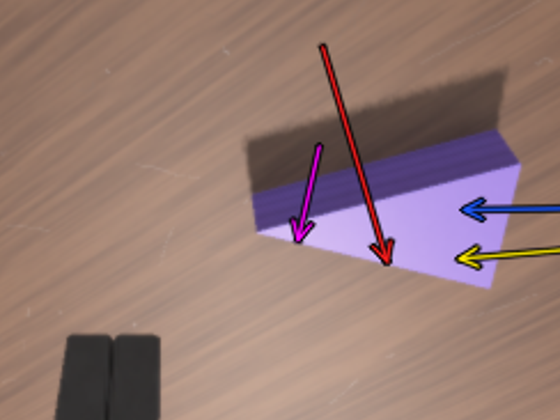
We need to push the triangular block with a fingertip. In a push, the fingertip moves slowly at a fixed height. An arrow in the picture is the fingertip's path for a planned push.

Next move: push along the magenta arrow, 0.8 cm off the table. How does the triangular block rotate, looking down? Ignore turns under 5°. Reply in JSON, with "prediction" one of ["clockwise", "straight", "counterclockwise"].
{"prediction": "counterclockwise"}
